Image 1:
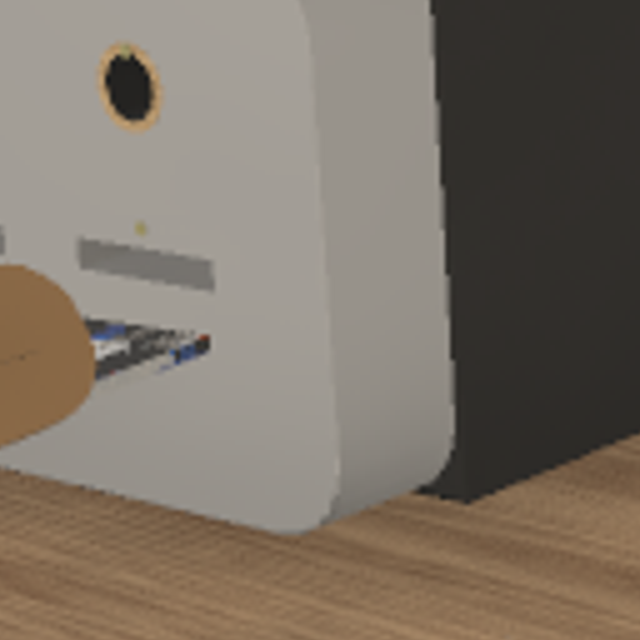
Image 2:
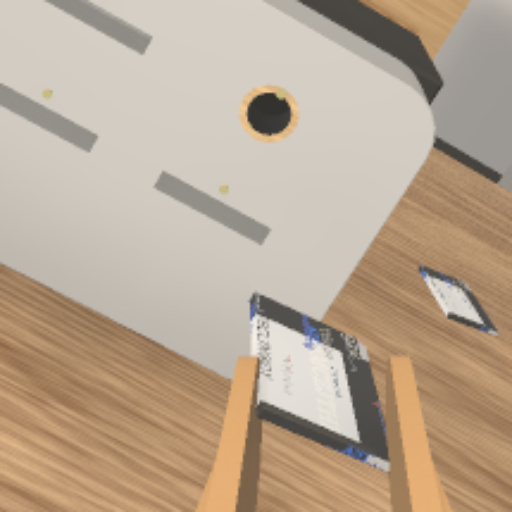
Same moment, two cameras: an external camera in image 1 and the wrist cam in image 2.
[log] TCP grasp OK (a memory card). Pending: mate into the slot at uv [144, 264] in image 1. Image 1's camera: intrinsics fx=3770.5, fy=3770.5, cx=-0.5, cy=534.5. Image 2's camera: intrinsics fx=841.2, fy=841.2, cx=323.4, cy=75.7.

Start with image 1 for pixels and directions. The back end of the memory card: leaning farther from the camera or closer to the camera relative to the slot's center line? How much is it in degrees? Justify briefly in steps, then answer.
If it were straight, the memory card would be seen about 49° from end-on
It's seen about 42° from end-on
Its back end leans 49 - 42 = 7° closer to the camera, so its leading end points farther from the camera
=> closer, 7°
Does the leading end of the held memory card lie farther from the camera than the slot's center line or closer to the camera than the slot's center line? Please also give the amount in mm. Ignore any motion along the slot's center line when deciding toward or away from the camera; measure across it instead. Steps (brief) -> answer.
Image 1: leading end at [135, 332], slot at [144, 264]
Image 2: leading end at [307, 321], slot at [212, 208]
Let g be the gap along the axis, d the offset away from image 1's camera, and s the offset downward in image 1
s ≈ 8.1 mm
In image 1 it looks 3.7 mm out along the axis: 0.75 g + 0.66 d - 0.01 s = 3.7
In image 2 it looks 23.4 mm across the axis (right is positive): -0.99 d + 0.14 s = 23.4
Solving: g = 24.8 mm, d = -22.5 mm
=> closer, 22.5 mm
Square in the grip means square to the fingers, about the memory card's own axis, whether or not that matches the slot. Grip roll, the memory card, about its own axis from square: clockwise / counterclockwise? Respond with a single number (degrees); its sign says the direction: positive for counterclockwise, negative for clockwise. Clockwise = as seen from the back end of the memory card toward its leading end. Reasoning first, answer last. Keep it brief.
Across its leading end, its midline runs from [135, 324] to [136, 340]
Square in the fingers, that would run from [131, 325] to [139, 339]
So it's rolled about 31° clockwise
=> -31
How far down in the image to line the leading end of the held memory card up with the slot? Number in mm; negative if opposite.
-8.1
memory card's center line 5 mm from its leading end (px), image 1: [110, 342]
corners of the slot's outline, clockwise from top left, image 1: [76, 237], [212, 260], [214, 292], [79, 268]
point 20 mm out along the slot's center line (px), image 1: [36, 299]
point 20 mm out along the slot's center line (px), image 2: [199, 250]
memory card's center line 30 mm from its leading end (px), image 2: [325, 431]
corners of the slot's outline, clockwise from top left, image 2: [163, 170], [271, 229], [261, 245], [153, 187]
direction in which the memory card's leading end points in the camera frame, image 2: [-0.11, -0.29, 0.95]
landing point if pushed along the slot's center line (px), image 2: [309, 260]
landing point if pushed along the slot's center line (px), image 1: [272, 285]
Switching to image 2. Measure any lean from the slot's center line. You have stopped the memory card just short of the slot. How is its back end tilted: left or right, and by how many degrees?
Right, 7°
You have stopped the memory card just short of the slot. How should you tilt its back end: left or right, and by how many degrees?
Left, 7°
